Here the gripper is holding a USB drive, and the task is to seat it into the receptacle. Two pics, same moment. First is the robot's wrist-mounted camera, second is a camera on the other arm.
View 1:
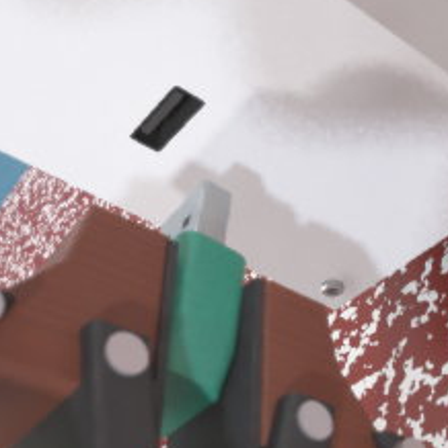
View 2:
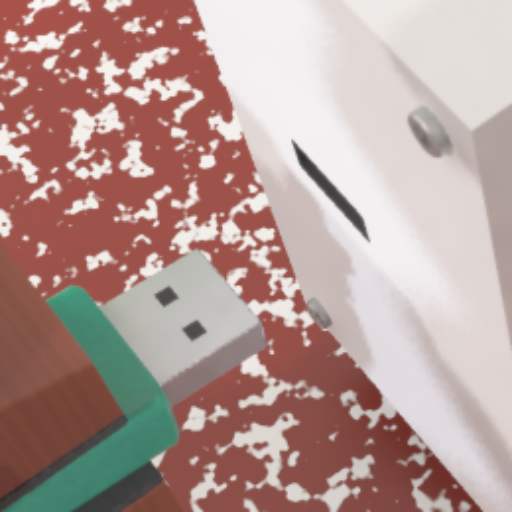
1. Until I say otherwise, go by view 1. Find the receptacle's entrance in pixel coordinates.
(166, 120)
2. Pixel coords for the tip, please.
(196, 209)
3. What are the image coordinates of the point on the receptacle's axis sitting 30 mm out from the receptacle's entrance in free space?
(146, 289)
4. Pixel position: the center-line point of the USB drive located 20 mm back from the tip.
(174, 323)
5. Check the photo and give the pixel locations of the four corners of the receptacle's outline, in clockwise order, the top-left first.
(175, 84), (207, 102), (158, 153), (127, 137)
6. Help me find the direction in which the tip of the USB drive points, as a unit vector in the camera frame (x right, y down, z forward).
[0.09, -0.80, 0.59]
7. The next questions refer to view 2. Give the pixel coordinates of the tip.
(233, 296)
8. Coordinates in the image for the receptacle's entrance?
(330, 190)
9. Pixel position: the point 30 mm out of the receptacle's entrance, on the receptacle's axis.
(73, 365)
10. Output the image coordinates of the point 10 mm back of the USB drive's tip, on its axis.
(147, 349)
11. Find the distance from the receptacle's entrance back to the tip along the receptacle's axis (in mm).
13 mm
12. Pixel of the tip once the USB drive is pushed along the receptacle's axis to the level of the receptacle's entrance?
(339, 223)
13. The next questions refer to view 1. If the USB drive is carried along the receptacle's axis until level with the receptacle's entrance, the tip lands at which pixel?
(202, 140)
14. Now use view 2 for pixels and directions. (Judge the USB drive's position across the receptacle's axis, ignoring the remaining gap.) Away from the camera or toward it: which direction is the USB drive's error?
Away from the camera.
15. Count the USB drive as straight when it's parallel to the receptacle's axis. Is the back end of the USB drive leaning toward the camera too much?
Yes
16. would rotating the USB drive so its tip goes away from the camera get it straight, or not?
no
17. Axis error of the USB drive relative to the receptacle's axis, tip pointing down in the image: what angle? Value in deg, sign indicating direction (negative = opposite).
+3
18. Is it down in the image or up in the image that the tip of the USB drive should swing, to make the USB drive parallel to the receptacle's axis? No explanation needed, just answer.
up
